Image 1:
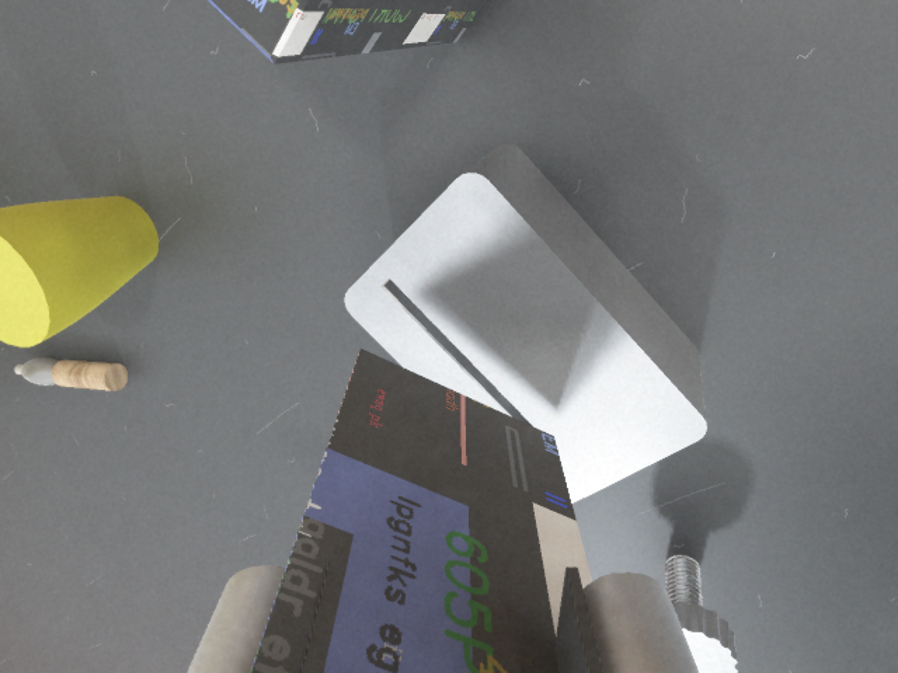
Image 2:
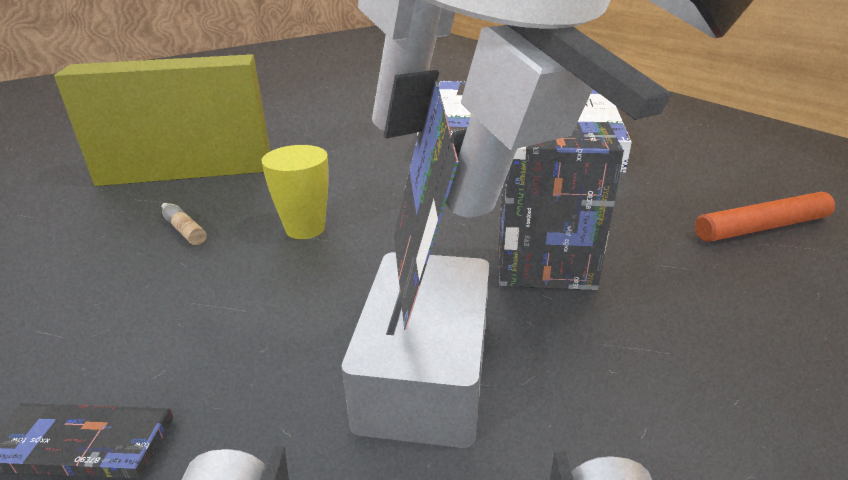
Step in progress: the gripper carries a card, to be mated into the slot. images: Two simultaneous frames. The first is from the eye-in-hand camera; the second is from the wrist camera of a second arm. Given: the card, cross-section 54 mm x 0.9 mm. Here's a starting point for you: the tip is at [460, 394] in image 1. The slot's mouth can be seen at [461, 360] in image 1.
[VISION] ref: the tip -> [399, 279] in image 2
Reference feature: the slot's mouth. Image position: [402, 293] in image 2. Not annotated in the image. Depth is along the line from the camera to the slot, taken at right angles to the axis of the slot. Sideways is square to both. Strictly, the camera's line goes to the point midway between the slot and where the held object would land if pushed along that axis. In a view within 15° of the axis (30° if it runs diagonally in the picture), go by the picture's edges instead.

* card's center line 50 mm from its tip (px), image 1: [461, 545]
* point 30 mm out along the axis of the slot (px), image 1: [422, 427]
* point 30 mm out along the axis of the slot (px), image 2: [400, 238]
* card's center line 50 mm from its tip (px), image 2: [422, 193]
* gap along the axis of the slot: 11 mm
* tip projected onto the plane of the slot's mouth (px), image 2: [400, 299]
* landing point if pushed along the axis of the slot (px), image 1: [472, 372]

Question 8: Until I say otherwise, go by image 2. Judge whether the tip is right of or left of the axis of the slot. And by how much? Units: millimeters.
left, 1 mm

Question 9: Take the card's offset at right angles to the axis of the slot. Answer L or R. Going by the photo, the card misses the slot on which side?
L

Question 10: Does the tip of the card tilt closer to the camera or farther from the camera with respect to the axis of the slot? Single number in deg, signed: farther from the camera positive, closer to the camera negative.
13

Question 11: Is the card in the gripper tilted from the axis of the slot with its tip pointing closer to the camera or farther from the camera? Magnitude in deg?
farther, 13 degrees

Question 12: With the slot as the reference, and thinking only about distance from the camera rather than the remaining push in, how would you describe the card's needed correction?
Further from the camera

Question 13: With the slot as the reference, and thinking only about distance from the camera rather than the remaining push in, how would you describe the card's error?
Closer to the camera than the target

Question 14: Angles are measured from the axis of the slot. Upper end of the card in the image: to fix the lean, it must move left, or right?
left

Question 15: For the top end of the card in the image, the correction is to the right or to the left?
left

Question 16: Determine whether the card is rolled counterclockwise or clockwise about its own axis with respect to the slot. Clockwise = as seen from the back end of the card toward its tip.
counterclockwise

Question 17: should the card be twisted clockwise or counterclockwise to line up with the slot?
clockwise

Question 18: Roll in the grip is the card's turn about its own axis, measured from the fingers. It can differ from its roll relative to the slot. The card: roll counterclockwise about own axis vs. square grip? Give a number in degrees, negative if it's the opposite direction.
-26

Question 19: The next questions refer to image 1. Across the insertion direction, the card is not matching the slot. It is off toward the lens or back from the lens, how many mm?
Back from the lens, 2 mm.
